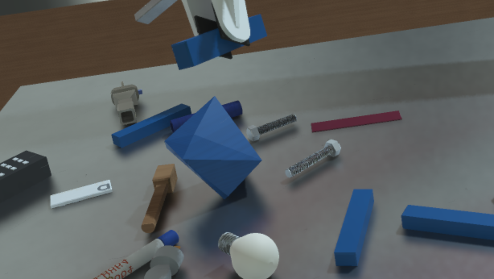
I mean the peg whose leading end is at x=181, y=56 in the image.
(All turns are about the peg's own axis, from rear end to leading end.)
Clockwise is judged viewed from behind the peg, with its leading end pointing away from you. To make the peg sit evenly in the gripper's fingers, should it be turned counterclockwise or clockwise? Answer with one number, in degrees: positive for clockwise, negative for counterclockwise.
18.1

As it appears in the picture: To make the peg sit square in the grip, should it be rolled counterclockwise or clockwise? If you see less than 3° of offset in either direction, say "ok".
counterclockwise

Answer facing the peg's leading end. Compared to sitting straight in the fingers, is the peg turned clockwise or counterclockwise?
clockwise

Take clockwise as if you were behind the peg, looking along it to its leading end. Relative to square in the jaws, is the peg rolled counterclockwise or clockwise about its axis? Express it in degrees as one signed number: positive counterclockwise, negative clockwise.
18.1
